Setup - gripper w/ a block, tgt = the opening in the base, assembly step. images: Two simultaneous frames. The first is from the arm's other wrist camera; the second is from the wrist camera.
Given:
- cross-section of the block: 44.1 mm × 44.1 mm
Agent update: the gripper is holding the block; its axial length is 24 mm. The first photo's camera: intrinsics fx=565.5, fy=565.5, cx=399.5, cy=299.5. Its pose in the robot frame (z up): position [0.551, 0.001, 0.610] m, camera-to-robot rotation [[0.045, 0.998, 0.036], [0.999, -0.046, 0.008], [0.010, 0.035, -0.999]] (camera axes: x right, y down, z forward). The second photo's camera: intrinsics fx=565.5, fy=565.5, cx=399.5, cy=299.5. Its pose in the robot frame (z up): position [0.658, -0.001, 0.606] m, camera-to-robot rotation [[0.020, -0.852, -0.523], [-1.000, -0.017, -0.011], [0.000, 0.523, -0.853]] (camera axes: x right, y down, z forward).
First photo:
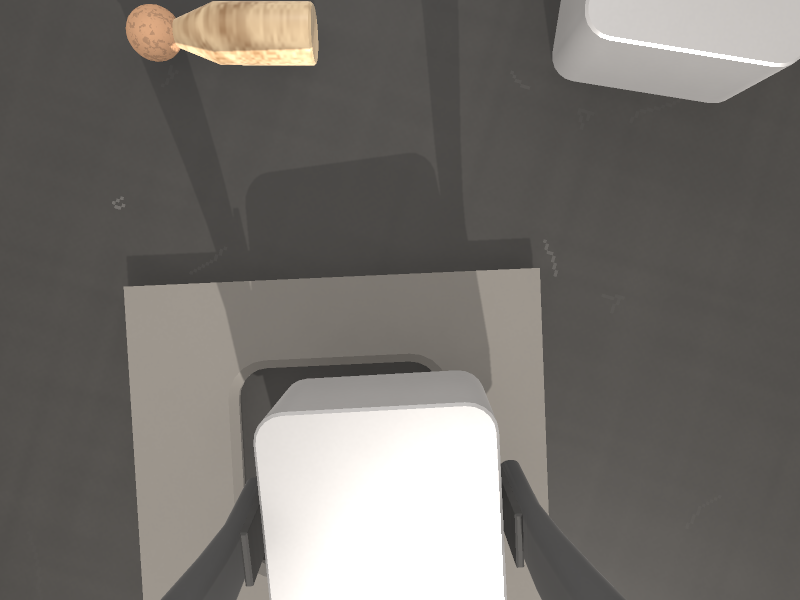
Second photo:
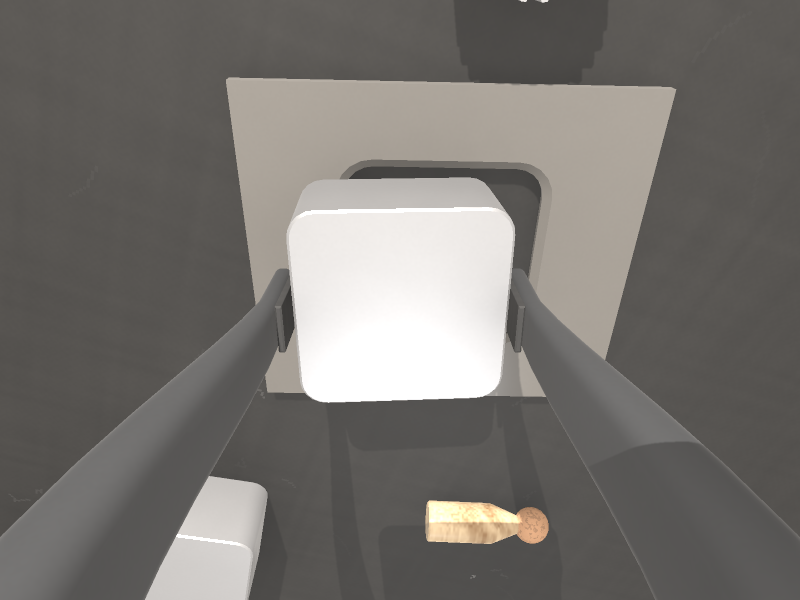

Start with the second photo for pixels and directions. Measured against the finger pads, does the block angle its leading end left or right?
Left
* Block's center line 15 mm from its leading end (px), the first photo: (384, 502)
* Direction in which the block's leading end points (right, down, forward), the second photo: [-0.05, -0.44, 0.89]
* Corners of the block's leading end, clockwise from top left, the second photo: (299, 181), (491, 178), (479, 342), (313, 347)
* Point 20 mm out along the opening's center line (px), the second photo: (445, 303)
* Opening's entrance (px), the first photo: (342, 466)
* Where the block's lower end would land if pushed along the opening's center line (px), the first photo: (388, 464)
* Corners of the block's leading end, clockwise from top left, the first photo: (284, 381), (480, 370), (490, 556), (301, 564)
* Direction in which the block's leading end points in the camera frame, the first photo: [0.03, -0.13, 0.99]
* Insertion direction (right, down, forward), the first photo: [-0.01, -0.04, 1.00]
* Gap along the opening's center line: 4 mm
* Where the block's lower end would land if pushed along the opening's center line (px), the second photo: (396, 260)
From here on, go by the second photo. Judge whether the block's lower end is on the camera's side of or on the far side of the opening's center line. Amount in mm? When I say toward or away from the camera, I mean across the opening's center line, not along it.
1 mm to the camera's side
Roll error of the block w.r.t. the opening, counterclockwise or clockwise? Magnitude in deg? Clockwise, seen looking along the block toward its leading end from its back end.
1 degree counterclockwise
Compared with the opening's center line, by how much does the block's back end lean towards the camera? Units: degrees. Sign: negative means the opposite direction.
5
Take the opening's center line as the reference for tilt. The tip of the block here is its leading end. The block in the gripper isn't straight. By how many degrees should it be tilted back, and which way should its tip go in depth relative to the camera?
5°, tip toward the camera
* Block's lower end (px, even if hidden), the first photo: (388, 470)
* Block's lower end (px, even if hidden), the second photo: (396, 268)
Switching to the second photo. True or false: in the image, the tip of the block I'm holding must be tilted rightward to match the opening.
True
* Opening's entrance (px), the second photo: (439, 260)
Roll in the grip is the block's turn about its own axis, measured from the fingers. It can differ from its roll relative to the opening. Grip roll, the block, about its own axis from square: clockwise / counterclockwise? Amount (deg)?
0 degrees
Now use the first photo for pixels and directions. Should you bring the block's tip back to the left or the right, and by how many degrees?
The left, 2°
